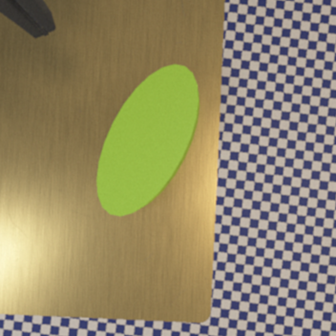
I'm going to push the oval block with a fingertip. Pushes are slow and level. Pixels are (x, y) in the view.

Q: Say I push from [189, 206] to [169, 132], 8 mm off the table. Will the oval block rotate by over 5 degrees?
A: Yes.
